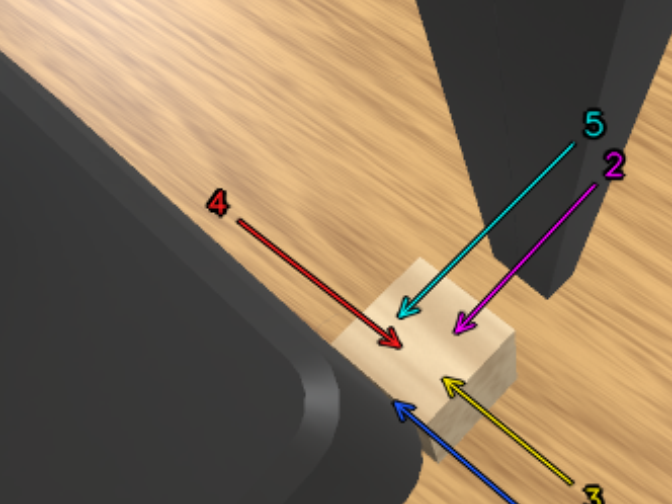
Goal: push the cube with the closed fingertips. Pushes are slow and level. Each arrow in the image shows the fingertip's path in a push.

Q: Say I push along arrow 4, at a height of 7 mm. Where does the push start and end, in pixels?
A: From (239, 221) to (398, 345)

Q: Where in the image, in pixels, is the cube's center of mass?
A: (429, 362)

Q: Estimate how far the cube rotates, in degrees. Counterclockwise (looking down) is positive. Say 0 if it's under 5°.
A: 0
